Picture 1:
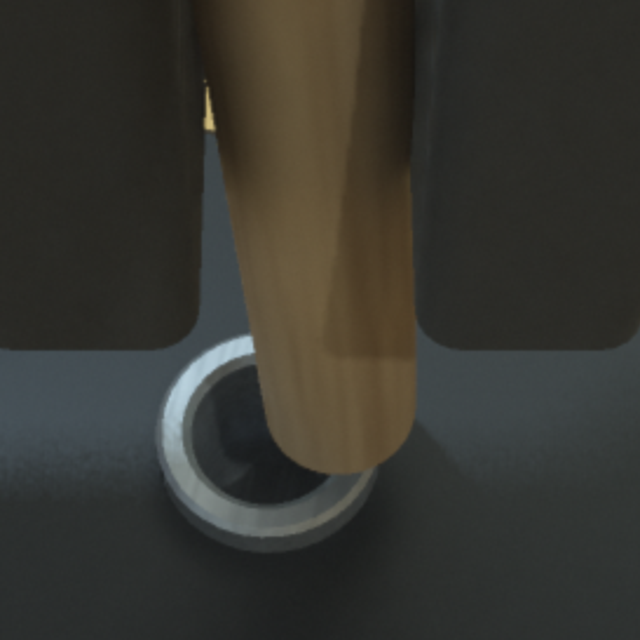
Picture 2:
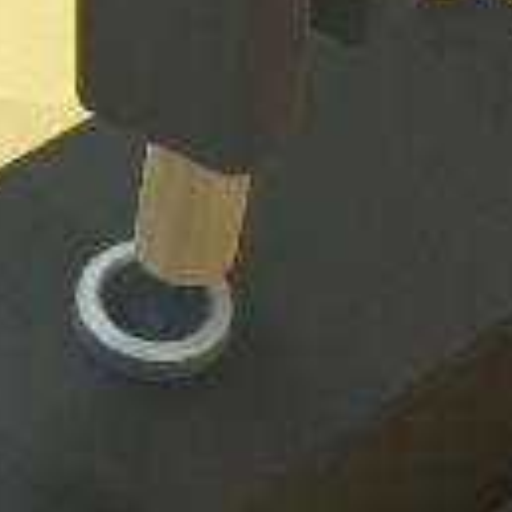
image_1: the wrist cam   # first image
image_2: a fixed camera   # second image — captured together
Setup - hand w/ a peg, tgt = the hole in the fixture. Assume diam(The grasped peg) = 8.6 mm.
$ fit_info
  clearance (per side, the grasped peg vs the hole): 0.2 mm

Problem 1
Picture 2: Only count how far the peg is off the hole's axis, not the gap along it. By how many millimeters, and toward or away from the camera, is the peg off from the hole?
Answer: 3.9 mm away from the camera.
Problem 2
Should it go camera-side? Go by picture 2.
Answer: Yes.
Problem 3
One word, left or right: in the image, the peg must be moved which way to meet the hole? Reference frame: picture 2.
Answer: left
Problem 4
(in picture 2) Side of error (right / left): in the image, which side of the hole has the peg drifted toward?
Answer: Right
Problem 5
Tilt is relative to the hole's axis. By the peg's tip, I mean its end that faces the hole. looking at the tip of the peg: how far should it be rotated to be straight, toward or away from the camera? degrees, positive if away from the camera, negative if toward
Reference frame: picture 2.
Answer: -2.1°
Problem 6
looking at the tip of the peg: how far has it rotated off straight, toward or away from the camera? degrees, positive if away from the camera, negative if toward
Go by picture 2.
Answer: +2.1°
